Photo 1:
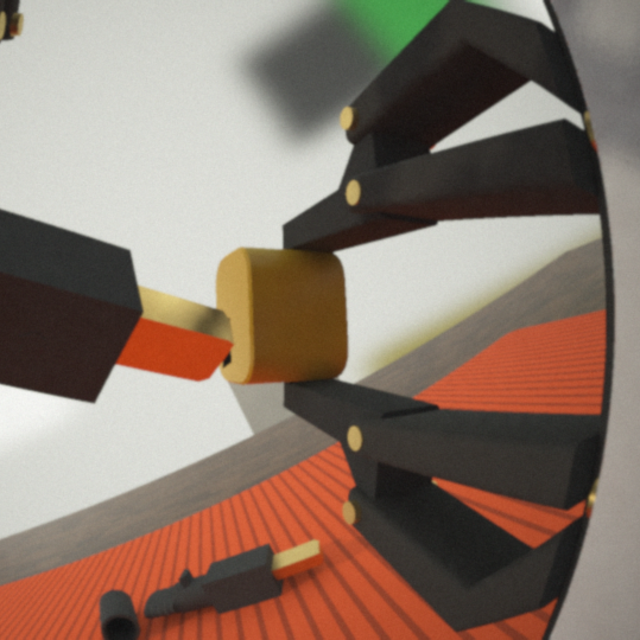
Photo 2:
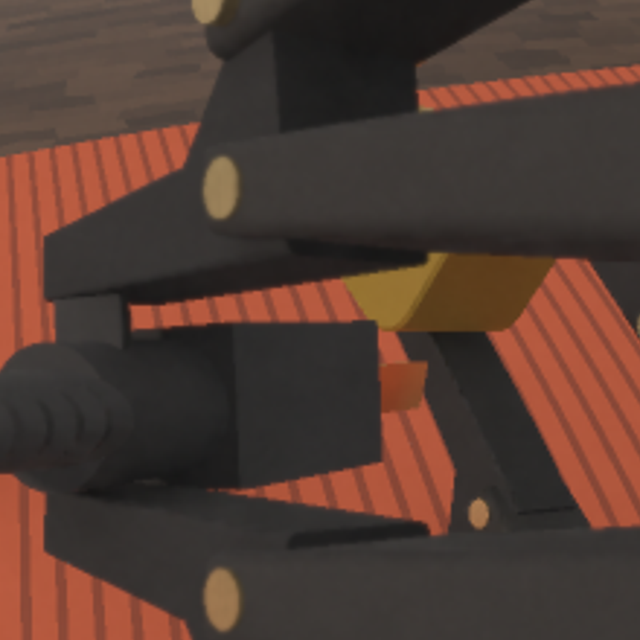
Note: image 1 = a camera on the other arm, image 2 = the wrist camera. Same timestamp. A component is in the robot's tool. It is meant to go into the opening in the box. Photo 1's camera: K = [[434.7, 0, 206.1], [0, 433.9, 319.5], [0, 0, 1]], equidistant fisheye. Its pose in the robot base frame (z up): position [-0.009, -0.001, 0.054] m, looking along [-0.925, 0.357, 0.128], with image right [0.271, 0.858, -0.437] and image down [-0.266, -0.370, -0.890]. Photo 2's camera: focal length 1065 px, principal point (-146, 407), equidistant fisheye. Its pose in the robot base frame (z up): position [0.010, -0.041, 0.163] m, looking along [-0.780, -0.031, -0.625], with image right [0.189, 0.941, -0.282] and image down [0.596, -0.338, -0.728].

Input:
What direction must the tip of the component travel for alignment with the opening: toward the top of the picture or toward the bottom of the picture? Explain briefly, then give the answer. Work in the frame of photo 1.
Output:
Tip at (218, 352), opening at (226, 340)
Gap along the axis ≈ 12.6 mm
Pushed straight in, it lands at (279, 350)
Its miss has a component of 10.8 px toward the bottom of the picture
Scale that way ≈ 4.35 px/mm
Offset = 10.8 / 4.35 = 2.5 mm
Answer: up
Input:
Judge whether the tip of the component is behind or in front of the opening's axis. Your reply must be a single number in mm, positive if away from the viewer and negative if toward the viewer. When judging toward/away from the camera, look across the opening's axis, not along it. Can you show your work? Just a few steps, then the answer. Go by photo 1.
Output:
Photo 1: tip at (218, 352), opening at (226, 340)
Photo 2: tip at (393, 385), opening at (366, 230)
Let g be the gap along the axis, d the offset away from photo 1's camera, and s the offset downward in photo 1
s ≈ 2.5 mm
In photo 1 it looks 1.6 mm out along the axis: 0.95 g + 0.33 d = 1.6
In photo 2 it looks 21.5 mm across the axis (down is positive): -0.62 d + 0.78 s = 21.5
Solving: g = 12.6 mm, d = -31.5 mm
Answer: -31.5
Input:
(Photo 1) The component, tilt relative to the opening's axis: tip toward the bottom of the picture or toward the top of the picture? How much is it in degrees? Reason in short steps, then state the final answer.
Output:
Tip at (218, 352)
30 mm back along its center line: (60, 312)
If it were straight, that would be at (52, 355)
The difference has a component of 41.9 px toward the top of the picture
At about 6.03 px/mm, that's 41.9 / 6.03 = 6.9 mm
Its rear end leans asin(6.9 / 30) = 13° that way, so its tip points toward the bottom of the picture
Answer: down, 13°
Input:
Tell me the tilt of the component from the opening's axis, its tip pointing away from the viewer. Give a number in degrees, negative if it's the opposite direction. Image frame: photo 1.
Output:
14
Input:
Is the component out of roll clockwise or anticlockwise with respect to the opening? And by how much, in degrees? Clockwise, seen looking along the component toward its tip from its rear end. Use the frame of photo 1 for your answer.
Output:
clockwise, 43°
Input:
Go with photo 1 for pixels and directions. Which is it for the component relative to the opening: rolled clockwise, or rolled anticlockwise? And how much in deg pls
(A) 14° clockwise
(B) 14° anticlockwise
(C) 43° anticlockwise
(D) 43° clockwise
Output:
D
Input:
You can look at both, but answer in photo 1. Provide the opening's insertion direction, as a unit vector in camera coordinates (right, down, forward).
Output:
[0.96, -0.01, 0.28]
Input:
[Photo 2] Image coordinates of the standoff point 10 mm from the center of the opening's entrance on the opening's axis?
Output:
(319, 228)
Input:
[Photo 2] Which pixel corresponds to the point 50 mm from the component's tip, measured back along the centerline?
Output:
(166, 406)
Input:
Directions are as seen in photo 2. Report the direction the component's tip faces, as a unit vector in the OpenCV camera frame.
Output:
[0.85, -0.06, 0.52]
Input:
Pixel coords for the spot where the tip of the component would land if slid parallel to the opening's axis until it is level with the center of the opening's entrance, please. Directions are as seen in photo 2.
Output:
(454, 382)
